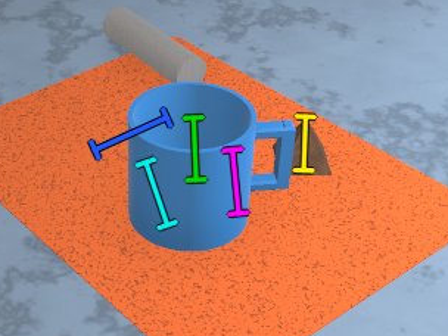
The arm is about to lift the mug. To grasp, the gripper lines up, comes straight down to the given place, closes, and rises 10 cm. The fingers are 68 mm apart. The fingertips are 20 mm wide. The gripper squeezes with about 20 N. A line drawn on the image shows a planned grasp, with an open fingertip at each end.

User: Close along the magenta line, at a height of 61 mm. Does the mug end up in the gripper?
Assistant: Yes.
